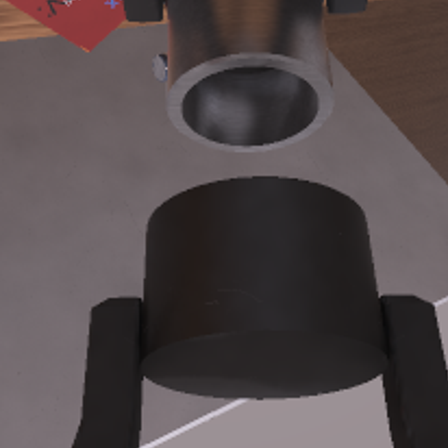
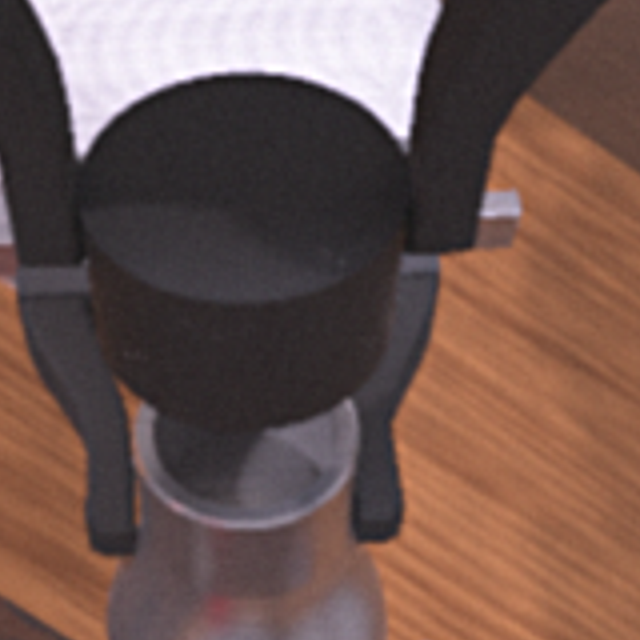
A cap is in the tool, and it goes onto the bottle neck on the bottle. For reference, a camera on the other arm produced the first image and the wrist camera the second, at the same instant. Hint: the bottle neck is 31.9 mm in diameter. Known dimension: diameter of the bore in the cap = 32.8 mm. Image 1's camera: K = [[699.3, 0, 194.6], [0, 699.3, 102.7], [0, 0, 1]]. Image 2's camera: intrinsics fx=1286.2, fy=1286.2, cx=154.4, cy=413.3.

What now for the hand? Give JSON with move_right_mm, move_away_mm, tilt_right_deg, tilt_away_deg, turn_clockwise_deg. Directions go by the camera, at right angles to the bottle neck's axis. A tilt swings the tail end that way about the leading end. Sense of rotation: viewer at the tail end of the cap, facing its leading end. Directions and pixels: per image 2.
{"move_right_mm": 0.1, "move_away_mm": 0.3, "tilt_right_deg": 0, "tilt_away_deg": 0, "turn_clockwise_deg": 0}
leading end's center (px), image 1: (255, 230)
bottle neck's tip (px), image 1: (249, 109)
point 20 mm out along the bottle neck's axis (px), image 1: (254, 203)
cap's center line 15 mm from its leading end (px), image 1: (260, 317)
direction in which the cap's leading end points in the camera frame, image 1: [0.00, -0.81, 0.59]
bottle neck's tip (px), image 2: (244, 429)
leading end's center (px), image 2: (243, 314)
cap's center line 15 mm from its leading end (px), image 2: (242, 228)
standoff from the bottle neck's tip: 24.9 mm
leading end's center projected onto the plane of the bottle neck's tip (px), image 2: (244, 431)
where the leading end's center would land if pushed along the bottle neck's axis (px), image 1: (249, 110)
